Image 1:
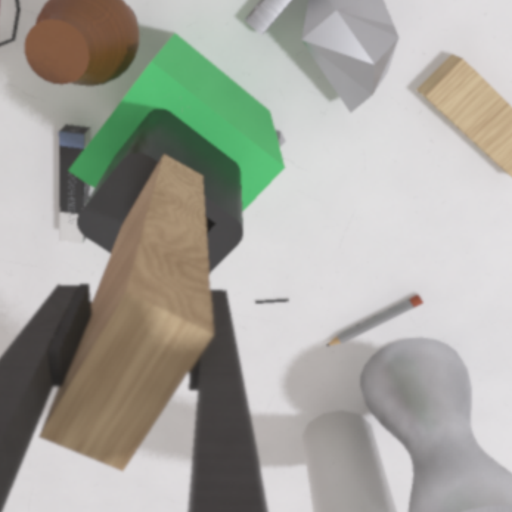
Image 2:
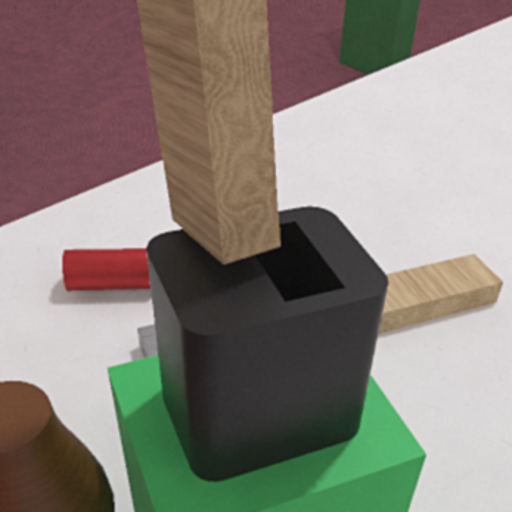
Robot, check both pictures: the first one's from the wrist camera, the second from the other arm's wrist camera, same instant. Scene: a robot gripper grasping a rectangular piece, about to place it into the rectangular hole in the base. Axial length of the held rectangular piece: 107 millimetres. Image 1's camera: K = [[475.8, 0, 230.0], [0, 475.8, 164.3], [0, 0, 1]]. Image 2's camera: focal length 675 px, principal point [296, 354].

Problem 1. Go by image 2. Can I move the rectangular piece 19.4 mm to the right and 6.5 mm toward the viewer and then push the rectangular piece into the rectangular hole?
No. Swing the rectangular piece's tail end 6 degrees to the right and 8 degrees toward the viewer, pivoting on its tip. Roll it 8 degrees clockwise, as seen from its tail end. Then make that move, and guide it straight in.
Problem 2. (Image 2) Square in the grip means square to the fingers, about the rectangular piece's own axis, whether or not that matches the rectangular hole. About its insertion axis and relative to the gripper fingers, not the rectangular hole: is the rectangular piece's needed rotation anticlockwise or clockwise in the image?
anticlockwise
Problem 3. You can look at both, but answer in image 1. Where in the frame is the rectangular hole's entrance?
[173, 239]
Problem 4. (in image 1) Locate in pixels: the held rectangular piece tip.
[162, 200]
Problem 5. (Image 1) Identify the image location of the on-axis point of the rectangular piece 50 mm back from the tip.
[151, 253]
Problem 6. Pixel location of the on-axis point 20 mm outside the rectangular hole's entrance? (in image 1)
[168, 266]
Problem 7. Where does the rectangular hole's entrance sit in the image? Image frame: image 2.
[290, 258]
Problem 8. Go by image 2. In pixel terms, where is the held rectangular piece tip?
[223, 232]
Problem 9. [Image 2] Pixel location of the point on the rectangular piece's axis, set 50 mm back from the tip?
[203, 46]
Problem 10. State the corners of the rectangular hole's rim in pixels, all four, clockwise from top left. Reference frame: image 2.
[239, 231], [295, 221], [346, 288], [285, 302]
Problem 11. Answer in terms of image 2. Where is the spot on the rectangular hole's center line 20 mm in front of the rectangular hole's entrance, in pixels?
[294, 197]
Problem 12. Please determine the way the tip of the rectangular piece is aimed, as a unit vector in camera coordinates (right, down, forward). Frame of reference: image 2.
[0.04, 0.80, 0.59]
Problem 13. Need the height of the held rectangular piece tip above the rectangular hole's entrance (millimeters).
3.8 mm
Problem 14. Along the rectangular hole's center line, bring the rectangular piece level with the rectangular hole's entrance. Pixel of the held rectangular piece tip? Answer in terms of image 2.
[224, 243]
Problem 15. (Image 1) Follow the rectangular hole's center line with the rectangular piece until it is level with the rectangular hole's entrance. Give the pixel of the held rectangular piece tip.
[163, 196]
